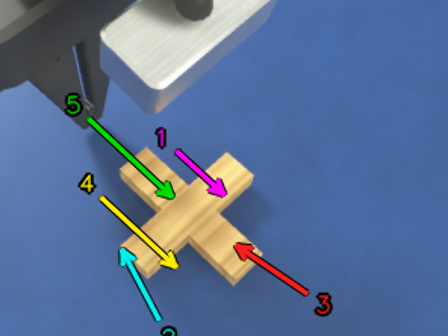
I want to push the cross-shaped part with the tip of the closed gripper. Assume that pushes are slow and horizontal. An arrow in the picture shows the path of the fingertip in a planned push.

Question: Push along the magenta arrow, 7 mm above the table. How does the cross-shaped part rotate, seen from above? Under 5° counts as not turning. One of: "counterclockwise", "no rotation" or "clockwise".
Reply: clockwise
